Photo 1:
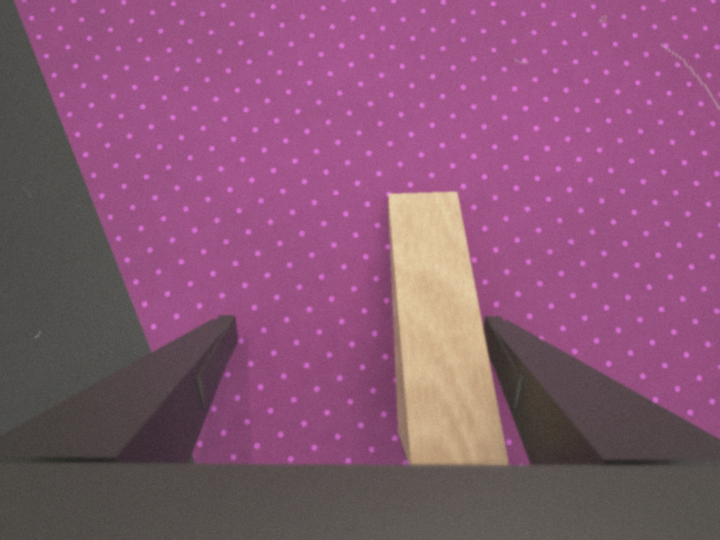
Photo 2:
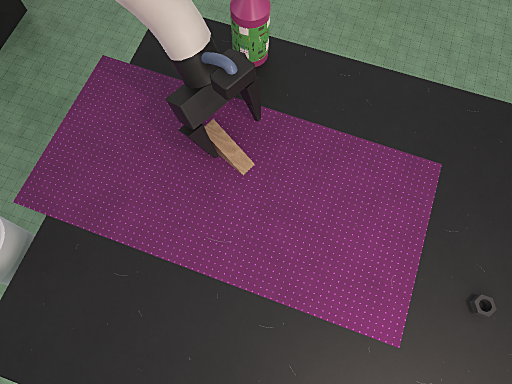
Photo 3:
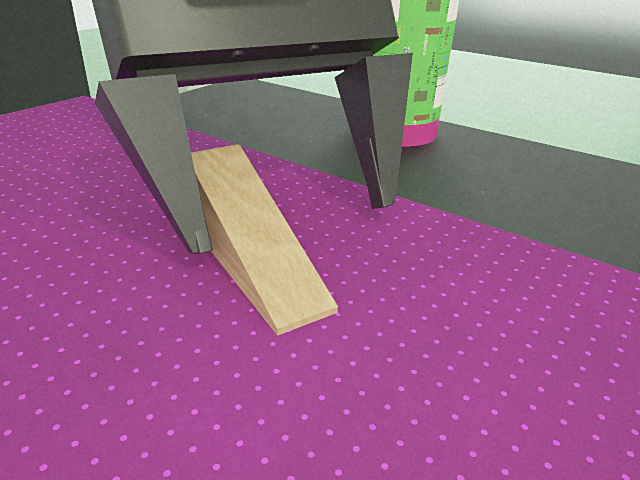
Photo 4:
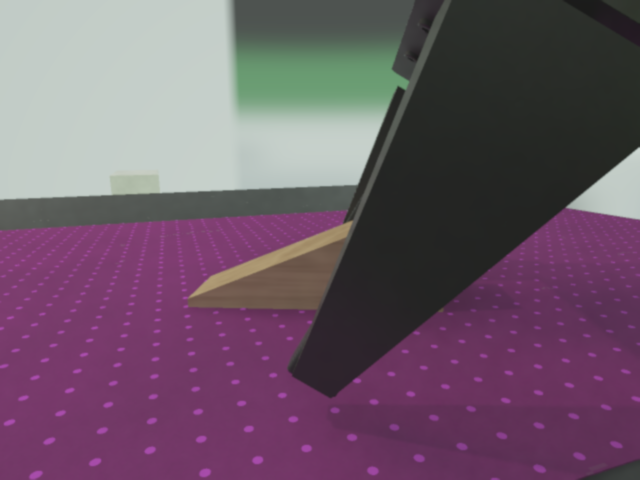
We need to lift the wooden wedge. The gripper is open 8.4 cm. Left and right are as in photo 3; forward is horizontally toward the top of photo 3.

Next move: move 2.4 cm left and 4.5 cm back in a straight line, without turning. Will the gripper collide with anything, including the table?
No.
